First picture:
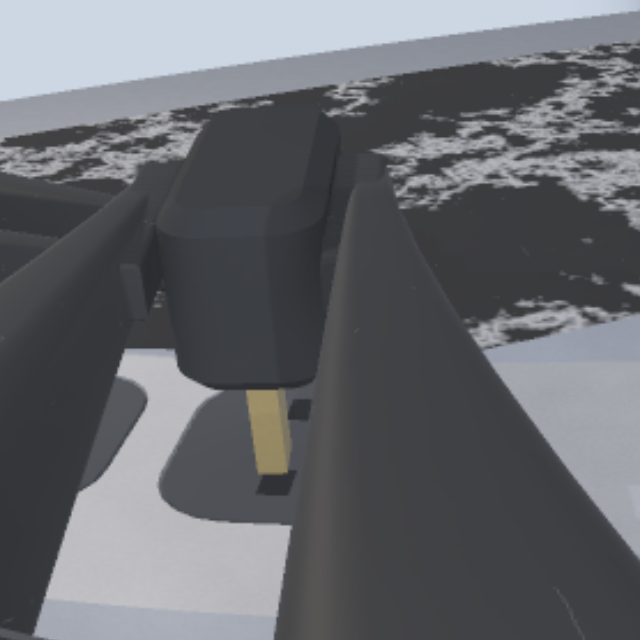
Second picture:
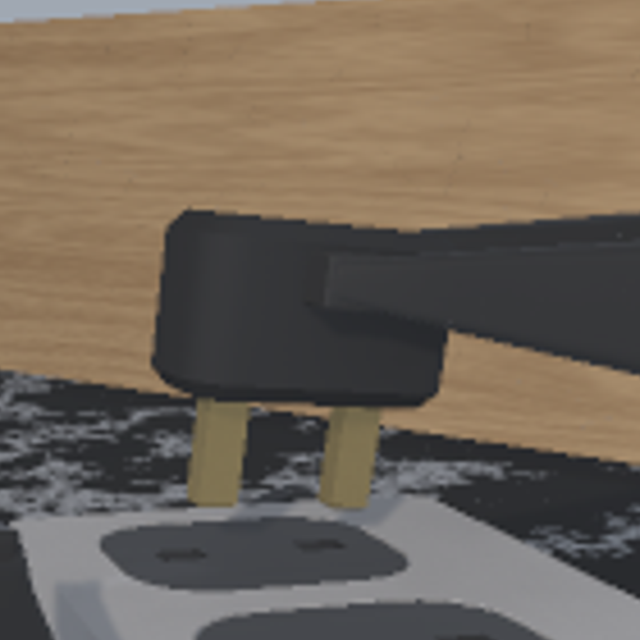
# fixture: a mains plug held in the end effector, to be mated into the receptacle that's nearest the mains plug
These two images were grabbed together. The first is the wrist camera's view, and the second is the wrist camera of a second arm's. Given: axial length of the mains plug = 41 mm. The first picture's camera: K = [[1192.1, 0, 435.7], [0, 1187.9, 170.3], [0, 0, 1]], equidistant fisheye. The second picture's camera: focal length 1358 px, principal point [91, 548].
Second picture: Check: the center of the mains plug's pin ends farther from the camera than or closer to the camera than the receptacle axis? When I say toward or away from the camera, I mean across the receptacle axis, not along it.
farther
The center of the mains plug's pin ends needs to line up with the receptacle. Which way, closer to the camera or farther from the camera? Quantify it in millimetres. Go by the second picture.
closer, 1.6 mm
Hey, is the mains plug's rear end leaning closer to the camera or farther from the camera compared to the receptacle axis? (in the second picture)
farther
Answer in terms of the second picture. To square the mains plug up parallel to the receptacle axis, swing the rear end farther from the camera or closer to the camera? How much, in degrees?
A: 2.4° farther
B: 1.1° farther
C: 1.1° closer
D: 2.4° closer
D
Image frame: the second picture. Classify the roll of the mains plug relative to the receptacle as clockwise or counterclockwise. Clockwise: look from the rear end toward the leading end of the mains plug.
counterclockwise
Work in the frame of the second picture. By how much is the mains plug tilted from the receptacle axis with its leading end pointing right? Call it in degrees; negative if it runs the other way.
-5.0
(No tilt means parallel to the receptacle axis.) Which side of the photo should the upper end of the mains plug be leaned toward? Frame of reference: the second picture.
The left.
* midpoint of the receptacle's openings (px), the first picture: [291, 444]
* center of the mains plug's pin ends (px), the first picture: [282, 417]
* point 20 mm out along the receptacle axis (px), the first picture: [279, 322]
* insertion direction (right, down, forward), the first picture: [0.03, 0.96, 0.28]
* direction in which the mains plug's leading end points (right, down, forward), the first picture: [0.04, 0.93, 0.38]
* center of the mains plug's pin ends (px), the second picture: [277, 505]
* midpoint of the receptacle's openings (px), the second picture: [251, 550]
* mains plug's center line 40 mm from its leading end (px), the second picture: [315, 230]
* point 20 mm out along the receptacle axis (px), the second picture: [257, 417]
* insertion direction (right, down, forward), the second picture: [-0.01, 0.96, 0.29]
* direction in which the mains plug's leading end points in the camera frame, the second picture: [-0.10, 0.96, 0.26]
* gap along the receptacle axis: 6.6 mm
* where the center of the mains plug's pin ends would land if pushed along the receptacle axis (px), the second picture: [275, 548]
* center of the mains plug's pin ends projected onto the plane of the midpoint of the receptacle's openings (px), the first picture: [286, 457]
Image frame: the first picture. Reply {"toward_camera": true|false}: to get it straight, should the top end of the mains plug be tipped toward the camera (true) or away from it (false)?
{"toward_camera": false}
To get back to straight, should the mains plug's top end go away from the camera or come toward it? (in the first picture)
Away
